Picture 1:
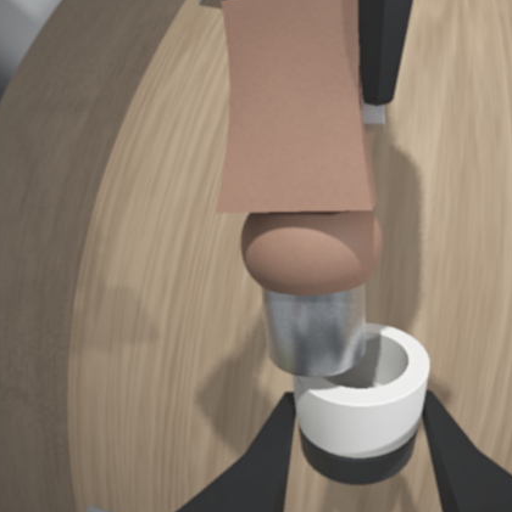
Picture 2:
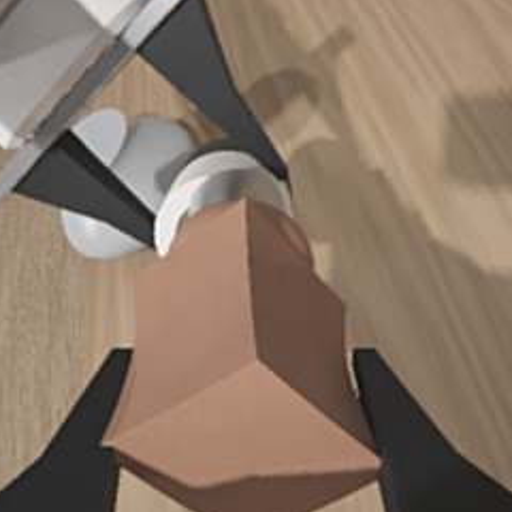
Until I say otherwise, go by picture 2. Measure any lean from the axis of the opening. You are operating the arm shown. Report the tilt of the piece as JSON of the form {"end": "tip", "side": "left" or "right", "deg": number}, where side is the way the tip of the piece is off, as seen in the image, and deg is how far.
{"end": "tip", "side": "left", "deg": 7}

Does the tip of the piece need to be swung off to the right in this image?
Yes.

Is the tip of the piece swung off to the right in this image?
No.

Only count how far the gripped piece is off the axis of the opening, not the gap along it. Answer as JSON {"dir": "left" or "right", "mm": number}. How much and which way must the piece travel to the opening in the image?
{"dir": "left", "mm": 2}

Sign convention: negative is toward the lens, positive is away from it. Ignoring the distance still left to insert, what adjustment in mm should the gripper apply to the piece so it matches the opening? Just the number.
12

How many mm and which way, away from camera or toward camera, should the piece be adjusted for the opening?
12 mm away from the camera.

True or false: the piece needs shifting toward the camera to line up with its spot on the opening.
False

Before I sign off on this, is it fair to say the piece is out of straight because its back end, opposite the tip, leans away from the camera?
Yes

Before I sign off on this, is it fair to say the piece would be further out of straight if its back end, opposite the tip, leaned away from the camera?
Yes
